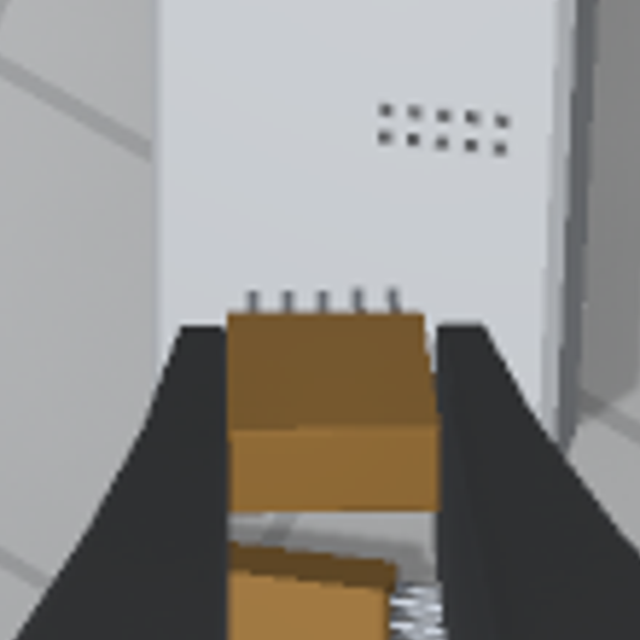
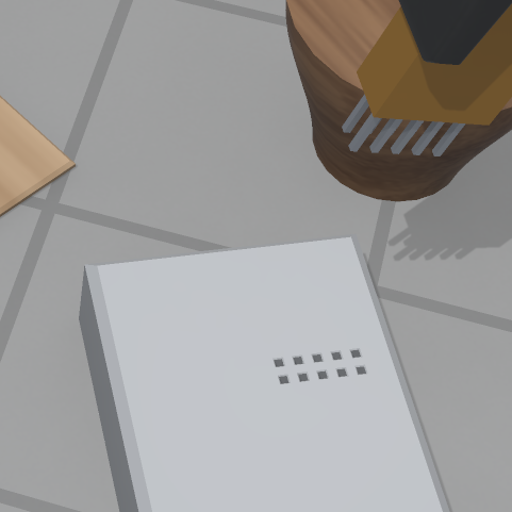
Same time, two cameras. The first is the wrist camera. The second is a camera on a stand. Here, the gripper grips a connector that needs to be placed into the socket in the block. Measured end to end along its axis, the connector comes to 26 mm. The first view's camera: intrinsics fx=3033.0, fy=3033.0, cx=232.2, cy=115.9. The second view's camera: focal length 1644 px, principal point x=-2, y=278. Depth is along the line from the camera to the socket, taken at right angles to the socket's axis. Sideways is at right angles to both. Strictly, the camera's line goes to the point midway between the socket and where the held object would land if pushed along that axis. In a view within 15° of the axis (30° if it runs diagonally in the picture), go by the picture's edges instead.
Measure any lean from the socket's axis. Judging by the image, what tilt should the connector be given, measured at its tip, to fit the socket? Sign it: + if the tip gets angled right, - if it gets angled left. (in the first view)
14°

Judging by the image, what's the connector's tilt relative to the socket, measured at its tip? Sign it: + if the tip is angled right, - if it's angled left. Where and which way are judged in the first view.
-14°

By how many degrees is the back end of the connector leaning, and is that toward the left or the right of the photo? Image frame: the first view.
14°, toward the right.

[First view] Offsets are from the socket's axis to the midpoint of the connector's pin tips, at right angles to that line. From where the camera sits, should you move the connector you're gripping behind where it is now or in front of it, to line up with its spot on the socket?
Behind

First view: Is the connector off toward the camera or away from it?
toward
